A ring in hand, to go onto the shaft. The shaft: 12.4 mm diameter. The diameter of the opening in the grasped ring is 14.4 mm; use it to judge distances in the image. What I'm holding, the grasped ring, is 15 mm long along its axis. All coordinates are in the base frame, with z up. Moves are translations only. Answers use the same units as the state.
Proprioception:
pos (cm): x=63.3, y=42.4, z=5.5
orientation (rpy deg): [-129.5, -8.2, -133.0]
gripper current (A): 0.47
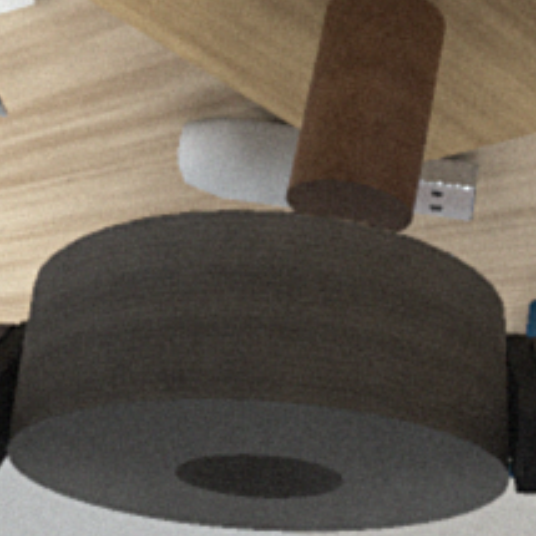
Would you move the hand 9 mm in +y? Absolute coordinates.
x=63.3, y=43.3, z=5.5

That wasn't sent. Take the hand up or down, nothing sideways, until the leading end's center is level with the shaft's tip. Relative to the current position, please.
x=0.0, y=0.0, z=-1.2
